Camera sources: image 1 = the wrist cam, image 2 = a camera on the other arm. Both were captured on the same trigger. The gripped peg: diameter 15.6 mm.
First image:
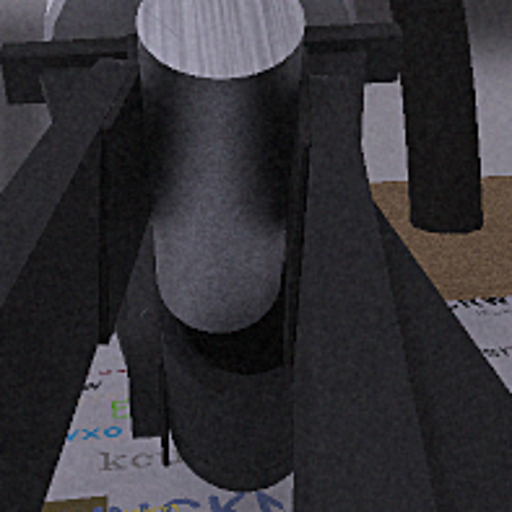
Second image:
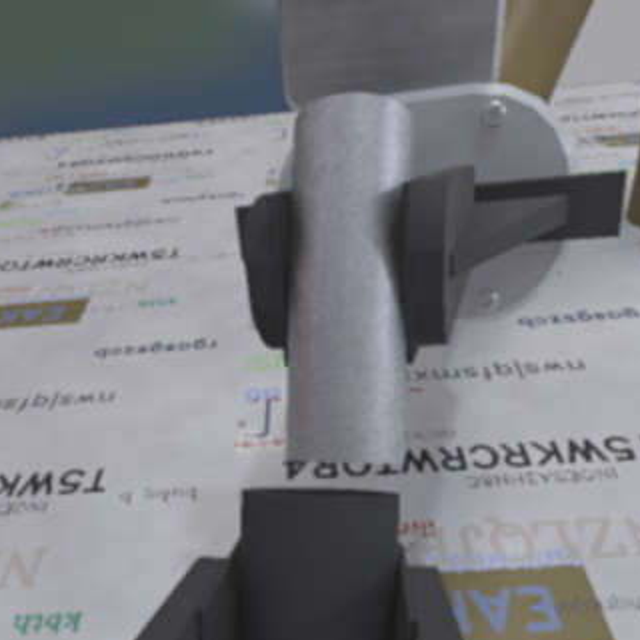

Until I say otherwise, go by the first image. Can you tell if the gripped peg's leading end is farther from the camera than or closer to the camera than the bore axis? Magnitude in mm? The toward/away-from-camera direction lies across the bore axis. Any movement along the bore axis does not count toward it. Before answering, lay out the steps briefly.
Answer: The first image: leading end at [218, 272], bore at [245, 309]
The second image: leading end at [343, 461], bore at [320, 491]
Let g be the gap along the axis, d the offset away from the first image's camera, and s the offset to the right in the first image
s ≈ -3.5 mm
In the first image it looks 4.0 mm out along the axis: 0.48 g + 0.88 d + 0.03 s = 4.0
In the second image it looks 4.0 mm out along the axis: 1.0 g - 0.06 d + 0.01 s = 4.0
Solving: g = 4.2 mm, d = 2.4 mm
Answer: 2.4 mm farther
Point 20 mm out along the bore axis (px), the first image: [250, 216]
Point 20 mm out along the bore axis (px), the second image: [324, 345]
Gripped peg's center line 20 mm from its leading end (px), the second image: [348, 309]
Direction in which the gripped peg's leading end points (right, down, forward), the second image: [-0.03, 1.00, 0.04]
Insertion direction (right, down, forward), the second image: [-0.03, 1.00, 0.04]
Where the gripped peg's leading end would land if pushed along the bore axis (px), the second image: [342, 493]
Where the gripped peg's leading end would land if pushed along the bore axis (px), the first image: [218, 290]
